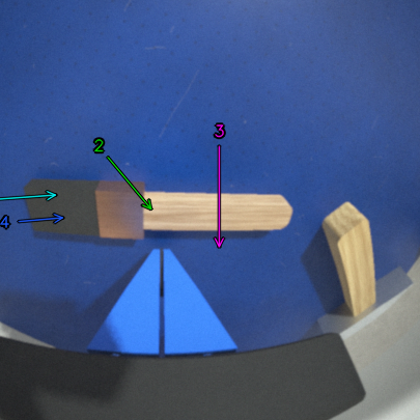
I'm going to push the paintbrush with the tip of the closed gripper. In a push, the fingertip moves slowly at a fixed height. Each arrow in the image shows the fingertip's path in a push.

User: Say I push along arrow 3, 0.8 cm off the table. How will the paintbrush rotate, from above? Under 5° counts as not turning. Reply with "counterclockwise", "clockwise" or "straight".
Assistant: clockwise
